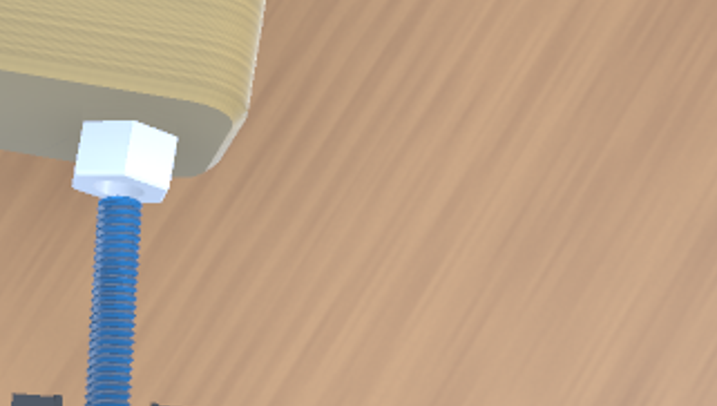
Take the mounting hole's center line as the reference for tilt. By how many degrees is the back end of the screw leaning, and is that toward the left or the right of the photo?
6.0°, toward the right.
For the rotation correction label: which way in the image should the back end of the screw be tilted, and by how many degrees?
Left, 6.0°
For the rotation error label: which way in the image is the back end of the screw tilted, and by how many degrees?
Right, 6.0°
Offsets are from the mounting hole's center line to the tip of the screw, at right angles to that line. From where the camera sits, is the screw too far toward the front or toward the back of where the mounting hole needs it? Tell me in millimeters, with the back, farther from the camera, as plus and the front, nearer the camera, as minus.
-1.6 mm
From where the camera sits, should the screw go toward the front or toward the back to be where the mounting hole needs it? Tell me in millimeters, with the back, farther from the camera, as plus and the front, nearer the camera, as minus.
+1.6 mm
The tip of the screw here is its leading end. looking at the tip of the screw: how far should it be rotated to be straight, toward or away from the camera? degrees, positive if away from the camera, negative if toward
-4.6°
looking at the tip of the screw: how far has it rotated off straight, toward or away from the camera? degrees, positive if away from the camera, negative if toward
+4.6°
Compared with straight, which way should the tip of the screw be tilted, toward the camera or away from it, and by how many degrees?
Toward the camera, 4.6°
